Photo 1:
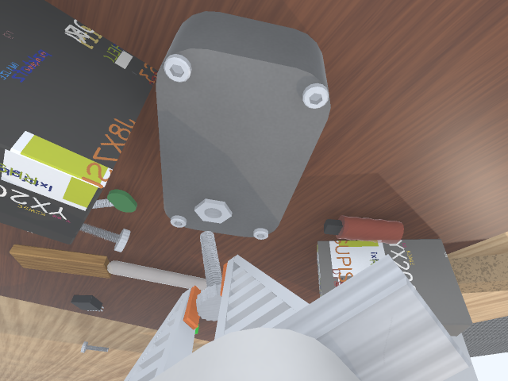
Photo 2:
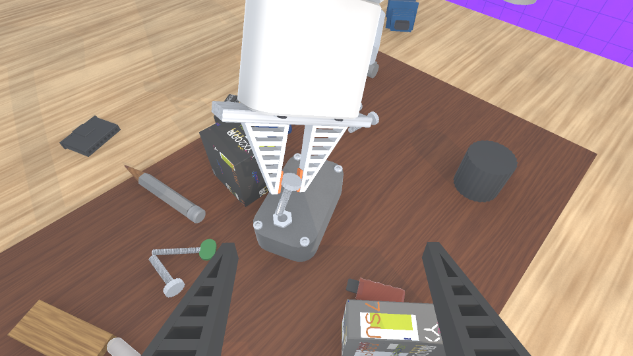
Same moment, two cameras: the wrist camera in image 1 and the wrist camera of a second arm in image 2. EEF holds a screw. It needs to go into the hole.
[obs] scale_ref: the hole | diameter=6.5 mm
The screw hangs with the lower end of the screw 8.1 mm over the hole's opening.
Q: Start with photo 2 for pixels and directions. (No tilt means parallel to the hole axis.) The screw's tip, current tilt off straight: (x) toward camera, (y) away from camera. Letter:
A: x
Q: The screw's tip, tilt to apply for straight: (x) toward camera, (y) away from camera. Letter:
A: y
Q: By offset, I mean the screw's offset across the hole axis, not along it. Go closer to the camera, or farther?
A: Farther.
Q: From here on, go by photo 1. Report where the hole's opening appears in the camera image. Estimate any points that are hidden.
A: [213, 213]
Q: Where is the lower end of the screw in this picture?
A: [206, 235]
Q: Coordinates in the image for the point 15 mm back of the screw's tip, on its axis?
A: [212, 268]
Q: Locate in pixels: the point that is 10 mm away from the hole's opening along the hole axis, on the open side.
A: [208, 237]
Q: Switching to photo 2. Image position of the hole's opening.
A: [282, 217]
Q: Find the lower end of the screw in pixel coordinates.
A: [278, 213]
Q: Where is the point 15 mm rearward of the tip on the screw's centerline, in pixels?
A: [285, 196]
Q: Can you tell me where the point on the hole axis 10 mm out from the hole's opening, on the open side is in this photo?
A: [281, 209]
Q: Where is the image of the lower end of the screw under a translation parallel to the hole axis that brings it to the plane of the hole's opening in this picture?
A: [279, 220]
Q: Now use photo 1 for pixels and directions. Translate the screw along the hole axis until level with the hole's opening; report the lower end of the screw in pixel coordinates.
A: [210, 216]
